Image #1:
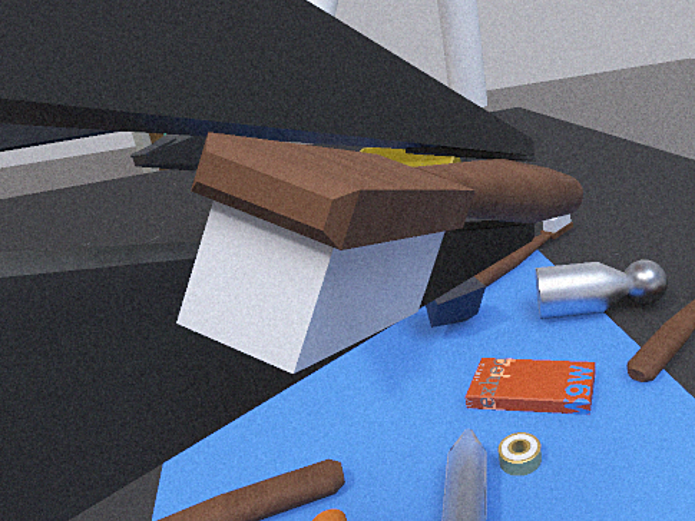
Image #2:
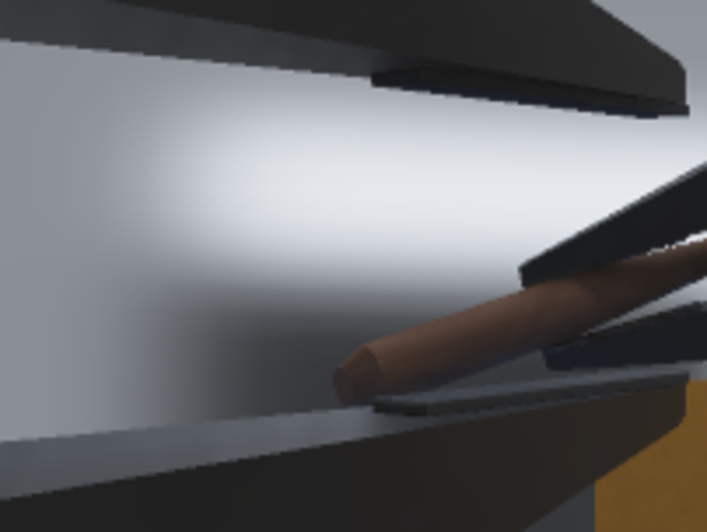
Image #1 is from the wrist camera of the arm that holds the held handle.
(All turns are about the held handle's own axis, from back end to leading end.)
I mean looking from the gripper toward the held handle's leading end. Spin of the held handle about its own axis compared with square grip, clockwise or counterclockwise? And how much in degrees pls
Clockwise, 19 degrees
